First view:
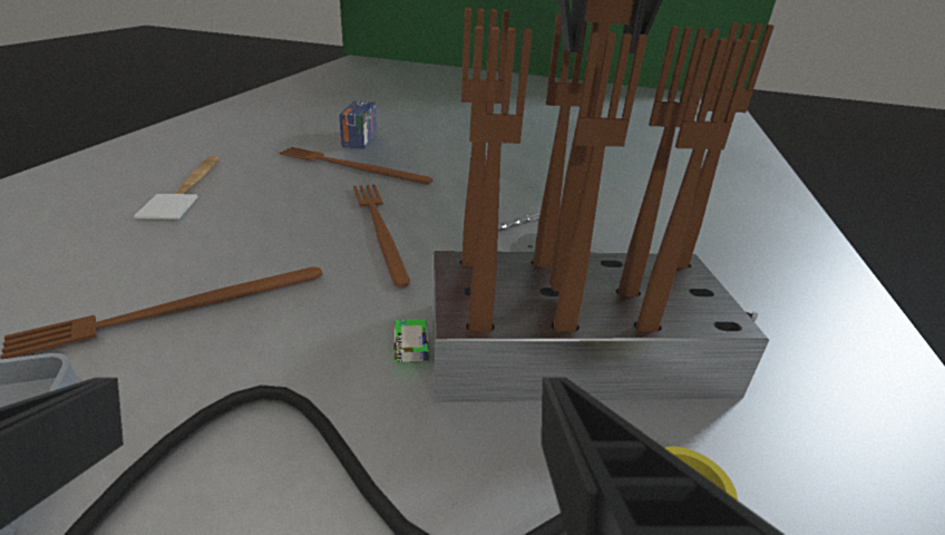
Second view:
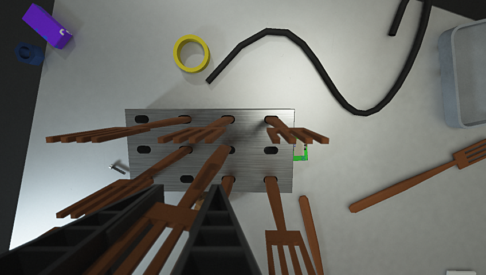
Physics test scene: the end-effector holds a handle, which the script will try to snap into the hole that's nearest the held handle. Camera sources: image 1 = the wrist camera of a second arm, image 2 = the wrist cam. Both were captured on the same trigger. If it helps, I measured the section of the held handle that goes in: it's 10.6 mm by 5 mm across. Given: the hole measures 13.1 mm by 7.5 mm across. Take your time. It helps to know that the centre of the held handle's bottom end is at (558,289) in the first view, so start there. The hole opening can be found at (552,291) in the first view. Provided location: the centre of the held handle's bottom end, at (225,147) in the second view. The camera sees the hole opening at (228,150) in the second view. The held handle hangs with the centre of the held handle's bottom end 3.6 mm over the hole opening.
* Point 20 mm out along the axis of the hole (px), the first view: (558,257)
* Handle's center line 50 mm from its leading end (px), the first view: (574,195)
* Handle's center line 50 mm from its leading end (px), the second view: (216,160)
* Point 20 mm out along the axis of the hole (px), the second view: (225,154)
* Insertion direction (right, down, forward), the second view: [0.03, -0.14, 0.99]
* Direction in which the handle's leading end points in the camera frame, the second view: [0.03, -0.14, 0.99]
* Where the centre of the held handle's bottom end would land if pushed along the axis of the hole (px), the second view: (226,146)
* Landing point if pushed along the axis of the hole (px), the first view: (557,295)
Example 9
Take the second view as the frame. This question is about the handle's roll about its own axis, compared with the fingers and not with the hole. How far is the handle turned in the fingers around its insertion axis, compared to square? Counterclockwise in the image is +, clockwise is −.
-11°
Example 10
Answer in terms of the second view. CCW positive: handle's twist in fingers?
-11°
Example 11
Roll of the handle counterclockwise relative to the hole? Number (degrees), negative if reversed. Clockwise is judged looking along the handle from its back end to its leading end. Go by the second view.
-11
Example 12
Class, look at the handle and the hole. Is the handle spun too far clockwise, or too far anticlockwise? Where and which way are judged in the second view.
clockwise
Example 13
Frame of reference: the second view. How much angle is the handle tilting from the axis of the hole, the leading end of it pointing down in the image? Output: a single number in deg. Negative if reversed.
0
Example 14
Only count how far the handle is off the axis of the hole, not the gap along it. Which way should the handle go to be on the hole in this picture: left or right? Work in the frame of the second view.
right
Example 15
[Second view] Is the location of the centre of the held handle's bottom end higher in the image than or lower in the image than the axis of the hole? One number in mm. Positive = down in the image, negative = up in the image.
-4
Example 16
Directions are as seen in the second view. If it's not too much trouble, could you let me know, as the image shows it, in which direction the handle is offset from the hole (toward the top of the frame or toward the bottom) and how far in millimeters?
Toward the top of the frame, 4 mm
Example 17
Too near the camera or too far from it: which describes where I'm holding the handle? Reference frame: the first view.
Too near the camera.
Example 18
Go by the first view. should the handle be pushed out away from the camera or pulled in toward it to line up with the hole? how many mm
pushed out away from the camera, 3 mm
